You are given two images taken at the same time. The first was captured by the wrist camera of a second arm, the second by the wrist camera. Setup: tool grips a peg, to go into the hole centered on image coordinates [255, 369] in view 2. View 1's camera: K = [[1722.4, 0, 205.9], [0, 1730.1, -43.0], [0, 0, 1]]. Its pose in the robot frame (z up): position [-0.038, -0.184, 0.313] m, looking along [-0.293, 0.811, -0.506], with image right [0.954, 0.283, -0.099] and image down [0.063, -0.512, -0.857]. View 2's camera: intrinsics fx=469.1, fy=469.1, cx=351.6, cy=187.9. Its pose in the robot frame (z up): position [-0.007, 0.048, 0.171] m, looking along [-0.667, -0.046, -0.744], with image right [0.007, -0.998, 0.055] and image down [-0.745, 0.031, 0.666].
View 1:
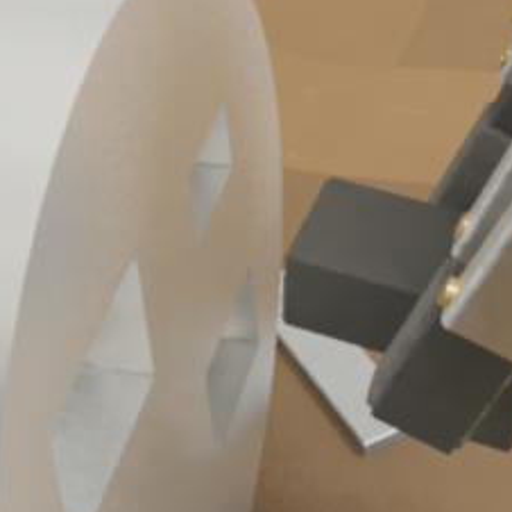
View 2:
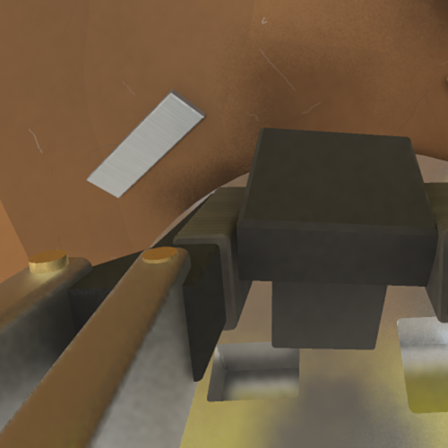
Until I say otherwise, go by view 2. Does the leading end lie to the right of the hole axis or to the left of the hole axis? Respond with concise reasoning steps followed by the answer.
Leading end at (323, 323), hole at (255, 369)
Gap along the axis ≈ 23.8 mm
Pushed straight in, it lands at (326, 369)
Its miss has a component of 70.1 px to the right
Scale that way ≈ 3.6 px/mm
Offset = 70.1 / 3.6 = 19.5 mm
Answer: Right

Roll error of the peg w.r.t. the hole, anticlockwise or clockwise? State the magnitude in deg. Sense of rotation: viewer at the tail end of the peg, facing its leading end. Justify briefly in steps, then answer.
Across its leading end, its midline runs from (278, 322) to (368, 324)
Matched to the hole, that would run from (278, 322) to (368, 323)
So it's rolled about 1° clockwise
Answer: 1° clockwise

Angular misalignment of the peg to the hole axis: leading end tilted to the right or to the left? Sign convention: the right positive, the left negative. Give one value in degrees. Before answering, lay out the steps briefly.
Leading end at (323, 323)
30 mm back along its center line: (332, 231)
If it were straight, that would be at (318, 243)
The difference has a component of 16.9 px to the right
At about 4.73 px/mm, that's 16.9 / 4.73 = 3.6 mm
Its tail end leans asin(3.6 / 30) = 7° that way, so its leading end points to the left
Answer: -7

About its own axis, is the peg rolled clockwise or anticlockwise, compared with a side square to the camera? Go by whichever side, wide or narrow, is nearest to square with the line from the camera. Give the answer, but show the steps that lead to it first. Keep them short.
Across its leading end, its midline runs from (278, 322) to (368, 324)
Square to the camera, that would run from (278, 319) to (368, 327)
So it's rolled about 4° anticlockwise
Answer: Anticlockwise

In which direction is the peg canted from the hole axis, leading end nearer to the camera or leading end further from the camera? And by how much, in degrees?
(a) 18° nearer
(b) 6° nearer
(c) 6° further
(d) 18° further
b

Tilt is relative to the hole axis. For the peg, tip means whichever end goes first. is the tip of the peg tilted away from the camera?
no
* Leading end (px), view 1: (303, 247)
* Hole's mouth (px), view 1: (211, 172)
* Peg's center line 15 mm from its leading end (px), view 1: (381, 270)
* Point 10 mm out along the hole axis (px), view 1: (260, 177)
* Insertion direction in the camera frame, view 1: [-0.95, -0.06, 0.29]
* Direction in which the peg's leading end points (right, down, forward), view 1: [-0.93, -0.22, 0.31]
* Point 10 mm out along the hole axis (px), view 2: (250, 351)
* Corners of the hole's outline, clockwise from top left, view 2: (216, 344), (300, 340), (298, 397), (206, 402)
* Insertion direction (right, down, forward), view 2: [-0.01, 0.75, 0.67]
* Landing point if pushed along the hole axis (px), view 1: (180, 233)

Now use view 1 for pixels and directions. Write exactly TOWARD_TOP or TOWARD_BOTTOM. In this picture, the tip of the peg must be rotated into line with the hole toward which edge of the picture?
TOWARD_BOTTOM

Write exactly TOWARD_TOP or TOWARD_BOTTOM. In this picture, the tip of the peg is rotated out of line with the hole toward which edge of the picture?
TOWARD_TOP
